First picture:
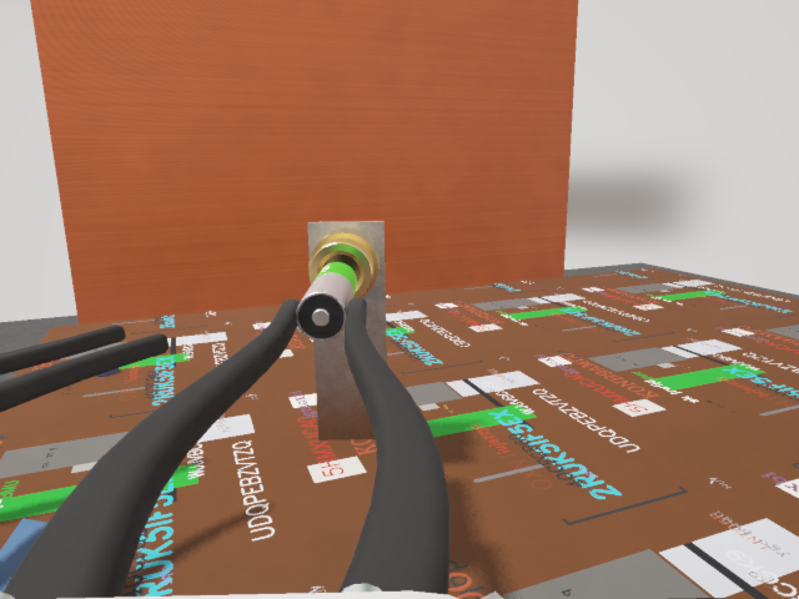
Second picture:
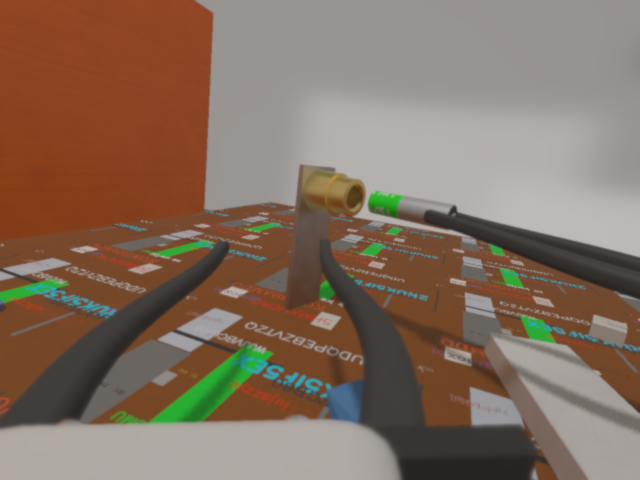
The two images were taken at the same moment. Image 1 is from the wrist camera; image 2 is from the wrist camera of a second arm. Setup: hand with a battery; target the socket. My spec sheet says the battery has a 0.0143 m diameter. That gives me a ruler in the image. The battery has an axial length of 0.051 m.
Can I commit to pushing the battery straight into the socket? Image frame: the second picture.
Yes. It's lined up and straight, so slide it straight in.
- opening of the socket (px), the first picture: (340, 273)
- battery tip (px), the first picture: (337, 281)
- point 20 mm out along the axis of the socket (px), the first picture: (335, 284)
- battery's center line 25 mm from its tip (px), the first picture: (330, 296)
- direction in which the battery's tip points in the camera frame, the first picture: [-0.01, -0.23, 0.97]
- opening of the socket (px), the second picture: (355, 198)
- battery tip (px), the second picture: (373, 201)
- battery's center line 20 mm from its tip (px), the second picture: (402, 207)
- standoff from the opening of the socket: 14.2 mm
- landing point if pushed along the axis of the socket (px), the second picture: (355, 198)
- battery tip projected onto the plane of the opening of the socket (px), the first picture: (341, 274)
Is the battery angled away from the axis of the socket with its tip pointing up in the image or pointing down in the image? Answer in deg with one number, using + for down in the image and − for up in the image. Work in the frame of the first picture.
0
